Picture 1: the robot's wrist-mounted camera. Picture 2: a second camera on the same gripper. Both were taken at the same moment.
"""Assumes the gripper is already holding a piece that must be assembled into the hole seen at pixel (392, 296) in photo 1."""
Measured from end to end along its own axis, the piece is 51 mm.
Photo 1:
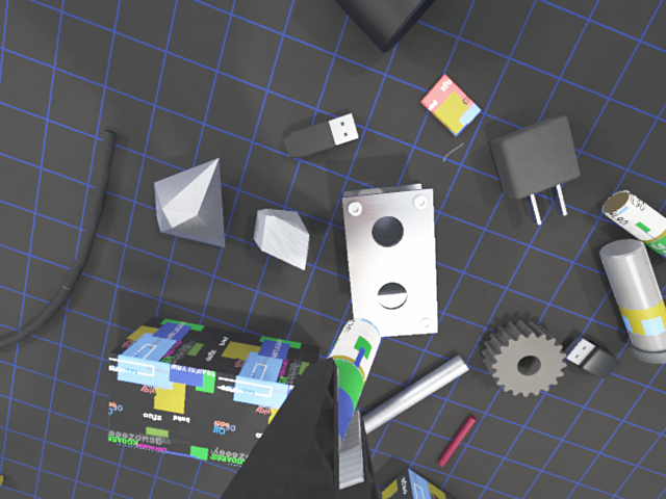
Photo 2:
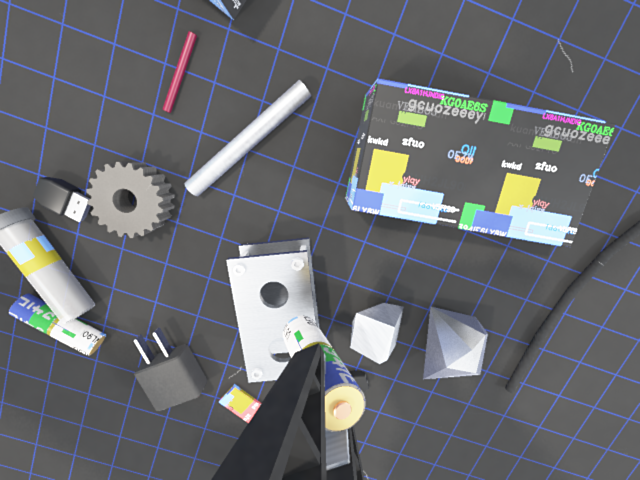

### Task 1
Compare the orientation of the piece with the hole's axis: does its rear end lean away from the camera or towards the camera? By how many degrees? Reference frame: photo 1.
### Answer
Away, 1 degree

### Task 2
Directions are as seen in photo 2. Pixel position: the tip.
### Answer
(300, 332)

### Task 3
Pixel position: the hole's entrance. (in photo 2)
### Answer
(273, 295)

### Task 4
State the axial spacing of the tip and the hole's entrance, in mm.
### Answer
37.7 mm

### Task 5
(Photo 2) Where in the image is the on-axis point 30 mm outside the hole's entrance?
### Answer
(264, 323)

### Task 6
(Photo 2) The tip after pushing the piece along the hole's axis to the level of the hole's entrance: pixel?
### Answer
(304, 294)

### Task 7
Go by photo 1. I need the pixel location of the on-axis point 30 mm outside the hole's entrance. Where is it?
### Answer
(400, 324)

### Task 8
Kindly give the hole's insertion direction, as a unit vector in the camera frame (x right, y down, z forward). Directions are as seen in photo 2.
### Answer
[0.00, -0.25, 0.97]

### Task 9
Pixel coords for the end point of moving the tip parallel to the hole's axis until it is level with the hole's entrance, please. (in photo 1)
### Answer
(359, 295)

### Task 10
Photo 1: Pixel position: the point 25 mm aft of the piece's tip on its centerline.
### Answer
(343, 375)

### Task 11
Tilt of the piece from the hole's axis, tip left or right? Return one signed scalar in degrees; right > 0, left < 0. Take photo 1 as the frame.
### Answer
17

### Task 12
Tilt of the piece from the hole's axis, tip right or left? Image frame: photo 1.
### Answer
Right

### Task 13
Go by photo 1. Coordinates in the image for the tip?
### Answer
(362, 333)

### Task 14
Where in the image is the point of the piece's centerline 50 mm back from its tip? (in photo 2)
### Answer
(341, 408)
